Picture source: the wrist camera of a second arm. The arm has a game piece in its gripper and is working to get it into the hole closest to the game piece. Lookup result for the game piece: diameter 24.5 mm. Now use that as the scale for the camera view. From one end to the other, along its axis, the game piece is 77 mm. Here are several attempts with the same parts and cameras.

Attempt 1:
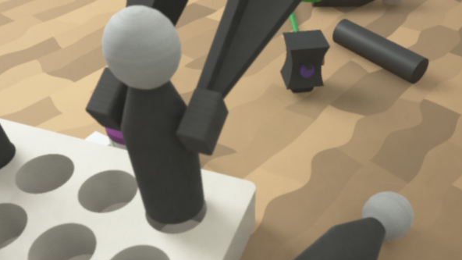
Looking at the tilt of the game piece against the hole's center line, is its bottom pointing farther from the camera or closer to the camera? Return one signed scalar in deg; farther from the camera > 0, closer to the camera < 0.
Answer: 0.0
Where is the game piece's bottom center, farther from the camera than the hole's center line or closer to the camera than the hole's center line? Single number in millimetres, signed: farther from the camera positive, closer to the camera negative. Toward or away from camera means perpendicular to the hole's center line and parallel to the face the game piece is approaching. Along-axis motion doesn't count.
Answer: 0.0
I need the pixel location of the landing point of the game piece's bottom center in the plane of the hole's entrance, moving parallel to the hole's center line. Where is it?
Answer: (176, 209)
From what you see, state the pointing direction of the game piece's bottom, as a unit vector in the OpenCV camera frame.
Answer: [0.01, 0.64, 0.77]
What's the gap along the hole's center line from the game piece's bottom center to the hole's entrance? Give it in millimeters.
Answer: 4.8 mm

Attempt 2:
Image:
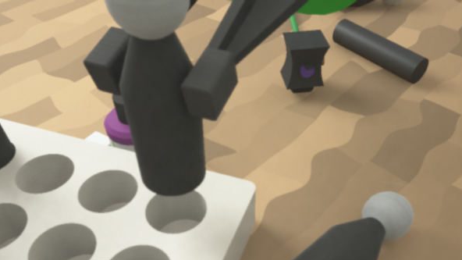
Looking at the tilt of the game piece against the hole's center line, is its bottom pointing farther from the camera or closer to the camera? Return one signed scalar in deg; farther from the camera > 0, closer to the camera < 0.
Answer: 1.4
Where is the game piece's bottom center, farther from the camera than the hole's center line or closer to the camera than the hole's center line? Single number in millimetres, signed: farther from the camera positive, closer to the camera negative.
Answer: 0.7
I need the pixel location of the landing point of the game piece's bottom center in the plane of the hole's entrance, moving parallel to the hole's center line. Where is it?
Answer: (180, 207)
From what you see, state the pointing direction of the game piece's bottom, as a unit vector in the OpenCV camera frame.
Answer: [-0.03, 0.63, 0.77]
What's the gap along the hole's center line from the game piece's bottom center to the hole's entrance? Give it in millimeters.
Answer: 19.9 mm

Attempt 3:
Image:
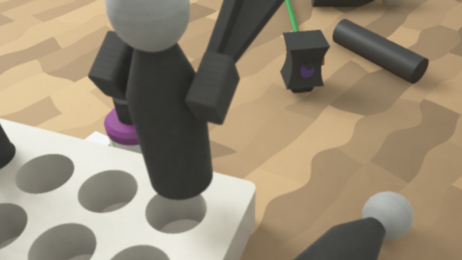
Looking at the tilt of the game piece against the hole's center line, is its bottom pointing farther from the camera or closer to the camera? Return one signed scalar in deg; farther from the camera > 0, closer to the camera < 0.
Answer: 2.0
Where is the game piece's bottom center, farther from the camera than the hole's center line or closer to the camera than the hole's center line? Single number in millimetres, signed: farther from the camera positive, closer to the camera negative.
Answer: 1.7
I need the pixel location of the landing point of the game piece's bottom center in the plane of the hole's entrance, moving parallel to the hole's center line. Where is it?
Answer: (186, 204)
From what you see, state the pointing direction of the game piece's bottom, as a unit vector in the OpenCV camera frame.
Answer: [0.01, 0.61, 0.79]
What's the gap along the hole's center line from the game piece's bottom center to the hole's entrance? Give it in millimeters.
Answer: 16.3 mm

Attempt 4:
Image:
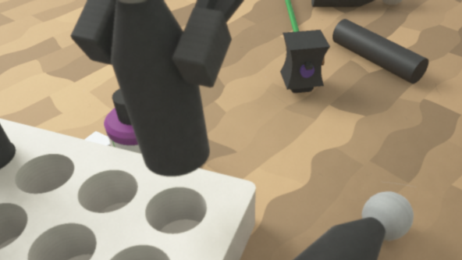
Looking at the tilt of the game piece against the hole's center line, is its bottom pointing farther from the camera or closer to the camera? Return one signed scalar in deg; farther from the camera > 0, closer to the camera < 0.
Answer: -2.0
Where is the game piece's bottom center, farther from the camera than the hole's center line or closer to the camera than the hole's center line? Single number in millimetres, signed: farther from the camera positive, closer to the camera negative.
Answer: 2.1
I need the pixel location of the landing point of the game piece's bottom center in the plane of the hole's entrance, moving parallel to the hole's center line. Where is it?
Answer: (185, 203)
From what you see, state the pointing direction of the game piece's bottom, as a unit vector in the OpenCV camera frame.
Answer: [0.06, 0.66, 0.75]
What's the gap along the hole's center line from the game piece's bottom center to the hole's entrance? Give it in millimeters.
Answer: 27.5 mm

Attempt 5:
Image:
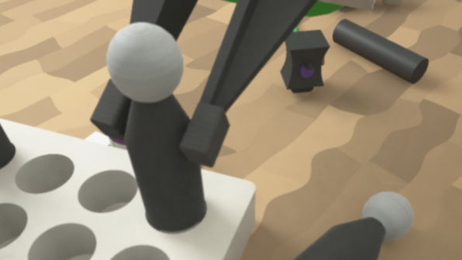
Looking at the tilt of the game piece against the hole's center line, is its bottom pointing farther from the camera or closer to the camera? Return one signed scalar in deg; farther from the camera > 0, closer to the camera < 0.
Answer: 0.0
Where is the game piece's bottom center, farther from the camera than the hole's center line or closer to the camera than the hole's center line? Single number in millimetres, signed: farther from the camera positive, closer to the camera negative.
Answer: 0.0
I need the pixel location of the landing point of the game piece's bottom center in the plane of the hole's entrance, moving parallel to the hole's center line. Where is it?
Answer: (176, 209)
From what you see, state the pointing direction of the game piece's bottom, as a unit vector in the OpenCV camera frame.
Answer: [0.01, 0.64, 0.77]
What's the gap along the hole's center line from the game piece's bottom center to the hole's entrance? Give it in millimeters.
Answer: 0.2 mm

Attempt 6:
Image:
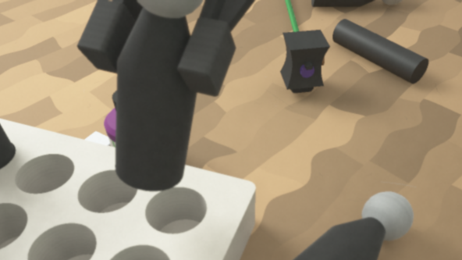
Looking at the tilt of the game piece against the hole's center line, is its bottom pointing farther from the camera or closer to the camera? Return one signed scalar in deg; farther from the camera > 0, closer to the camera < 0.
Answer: -3.1
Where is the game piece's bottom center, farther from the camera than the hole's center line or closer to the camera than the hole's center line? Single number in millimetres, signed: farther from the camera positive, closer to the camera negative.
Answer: -1.0
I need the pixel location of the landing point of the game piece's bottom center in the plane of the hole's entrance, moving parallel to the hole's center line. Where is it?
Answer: (161, 214)
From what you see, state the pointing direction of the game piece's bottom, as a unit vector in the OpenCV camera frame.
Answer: [-0.23, 0.72, 0.66]
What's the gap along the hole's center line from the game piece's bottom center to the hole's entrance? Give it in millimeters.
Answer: 25.3 mm
